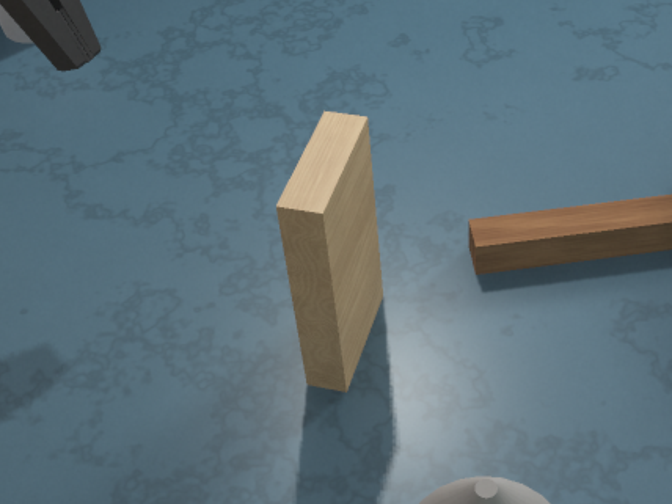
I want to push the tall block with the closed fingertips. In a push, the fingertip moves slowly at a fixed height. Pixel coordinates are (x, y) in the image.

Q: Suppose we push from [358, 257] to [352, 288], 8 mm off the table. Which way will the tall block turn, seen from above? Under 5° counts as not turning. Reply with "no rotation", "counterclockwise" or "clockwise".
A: no rotation
